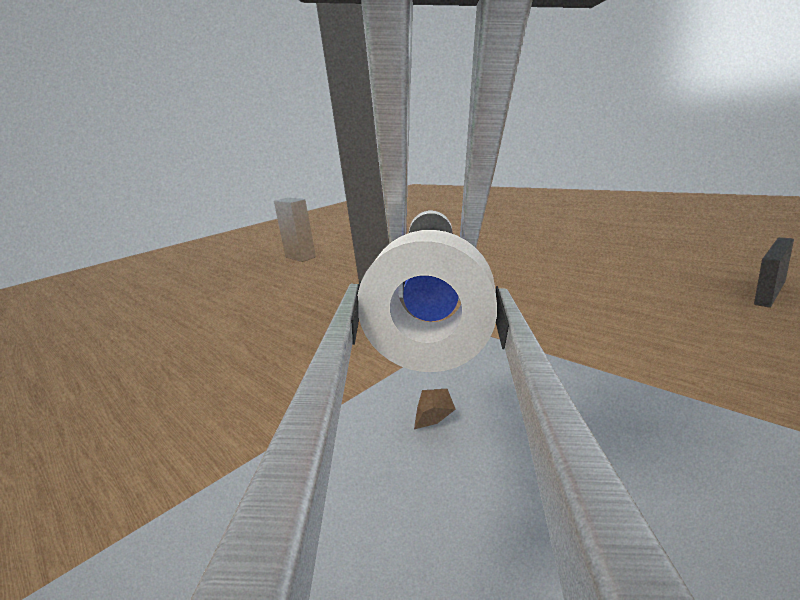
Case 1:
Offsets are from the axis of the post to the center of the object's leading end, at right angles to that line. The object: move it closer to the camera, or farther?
Farther
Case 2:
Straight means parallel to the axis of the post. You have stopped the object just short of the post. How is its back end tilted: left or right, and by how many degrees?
Left, 6°
